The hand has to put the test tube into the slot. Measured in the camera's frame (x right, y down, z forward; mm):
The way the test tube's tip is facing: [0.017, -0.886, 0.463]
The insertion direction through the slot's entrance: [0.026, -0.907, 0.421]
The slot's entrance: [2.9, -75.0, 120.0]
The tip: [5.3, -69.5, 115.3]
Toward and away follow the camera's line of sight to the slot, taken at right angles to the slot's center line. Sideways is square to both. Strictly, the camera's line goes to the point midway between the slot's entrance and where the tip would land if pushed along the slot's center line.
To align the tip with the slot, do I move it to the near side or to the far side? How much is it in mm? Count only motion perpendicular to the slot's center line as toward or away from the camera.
Far side, 1.9 mm
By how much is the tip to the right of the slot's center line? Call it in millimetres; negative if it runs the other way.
2.6
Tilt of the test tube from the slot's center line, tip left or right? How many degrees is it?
Left, 1°
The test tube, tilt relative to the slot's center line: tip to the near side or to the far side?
Far side
